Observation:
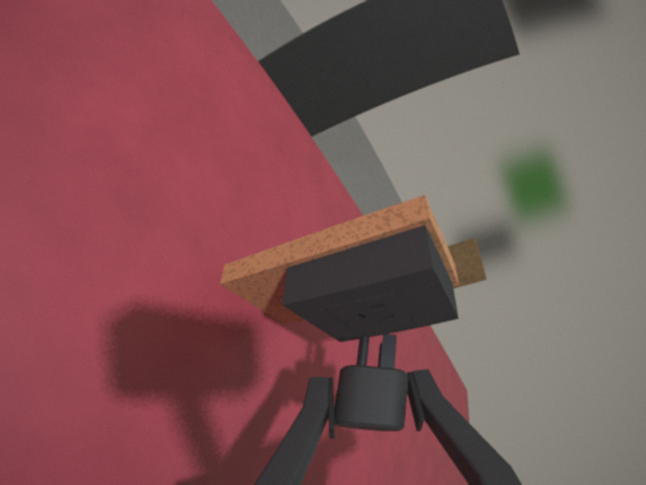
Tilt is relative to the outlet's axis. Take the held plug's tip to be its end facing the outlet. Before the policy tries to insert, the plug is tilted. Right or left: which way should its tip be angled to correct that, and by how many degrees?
Left, 5.9 degrees
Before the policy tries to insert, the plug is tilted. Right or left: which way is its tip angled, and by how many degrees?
Right, 5.9 degrees
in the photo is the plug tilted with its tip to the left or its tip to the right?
right
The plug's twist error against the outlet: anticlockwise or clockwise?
The twist error is clockwise.
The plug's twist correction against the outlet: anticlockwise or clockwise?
The twist correction is anticlockwise.
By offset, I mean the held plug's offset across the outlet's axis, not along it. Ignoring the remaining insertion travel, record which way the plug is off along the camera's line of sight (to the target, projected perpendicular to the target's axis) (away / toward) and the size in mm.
Away, 8.5 mm
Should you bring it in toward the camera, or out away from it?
In toward the camera
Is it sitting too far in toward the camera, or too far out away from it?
Too far out away from it
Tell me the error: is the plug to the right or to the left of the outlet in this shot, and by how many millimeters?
To the right, 2.4 millimeters
